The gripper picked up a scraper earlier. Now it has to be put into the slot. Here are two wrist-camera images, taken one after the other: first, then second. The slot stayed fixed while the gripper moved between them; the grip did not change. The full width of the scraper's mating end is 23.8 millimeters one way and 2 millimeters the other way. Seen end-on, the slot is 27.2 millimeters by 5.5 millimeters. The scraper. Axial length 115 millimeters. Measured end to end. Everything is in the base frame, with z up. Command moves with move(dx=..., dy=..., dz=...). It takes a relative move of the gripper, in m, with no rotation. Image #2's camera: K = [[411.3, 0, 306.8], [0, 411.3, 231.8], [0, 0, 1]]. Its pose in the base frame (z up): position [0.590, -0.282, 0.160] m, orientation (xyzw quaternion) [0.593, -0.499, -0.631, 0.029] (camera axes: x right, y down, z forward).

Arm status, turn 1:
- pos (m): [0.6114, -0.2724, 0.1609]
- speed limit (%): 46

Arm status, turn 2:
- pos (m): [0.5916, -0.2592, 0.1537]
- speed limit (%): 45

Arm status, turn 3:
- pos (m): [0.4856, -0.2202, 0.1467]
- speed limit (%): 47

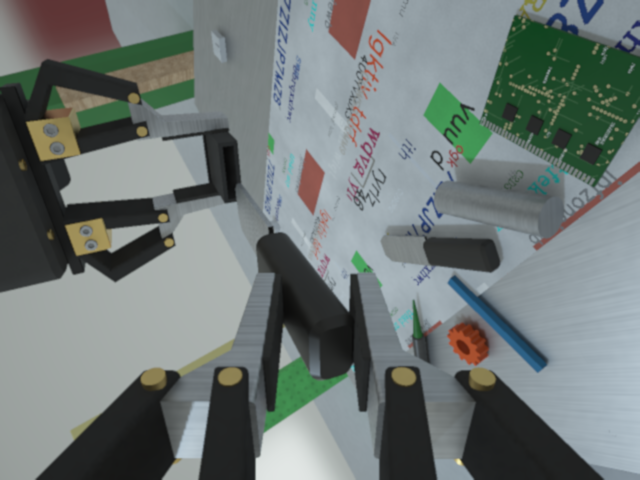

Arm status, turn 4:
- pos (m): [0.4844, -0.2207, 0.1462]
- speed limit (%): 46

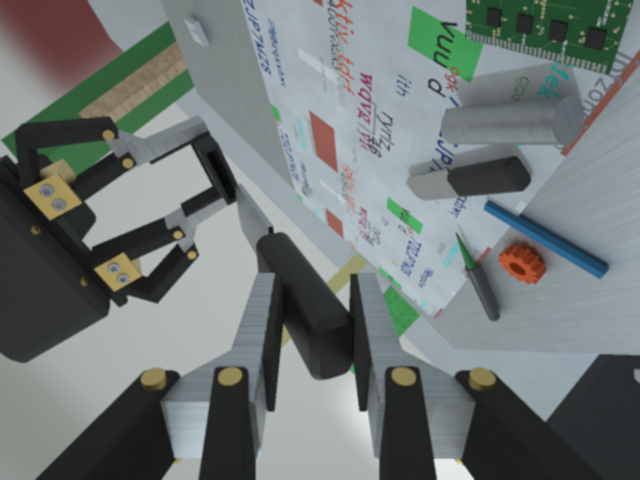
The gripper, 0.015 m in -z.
move(dx=0.0000, dy=0.0000, dz=-0.0150)
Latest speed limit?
46%
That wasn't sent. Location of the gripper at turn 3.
[0.4856, -0.2202, 0.1467]
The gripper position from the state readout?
[0.4844, -0.2207, 0.1462]
